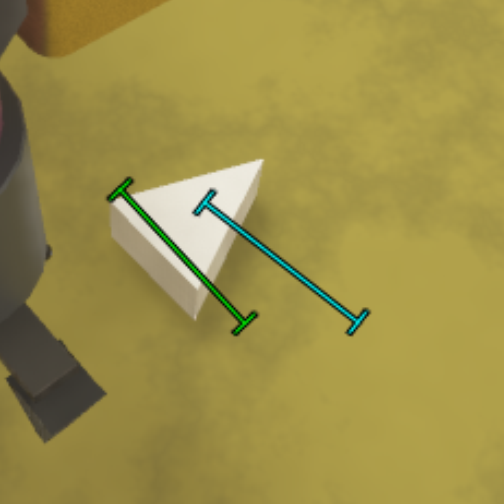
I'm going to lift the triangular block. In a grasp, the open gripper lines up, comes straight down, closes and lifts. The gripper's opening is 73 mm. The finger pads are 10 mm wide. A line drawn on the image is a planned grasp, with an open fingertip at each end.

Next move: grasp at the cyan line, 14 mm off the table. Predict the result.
A finger hits the triangular block on the way in.
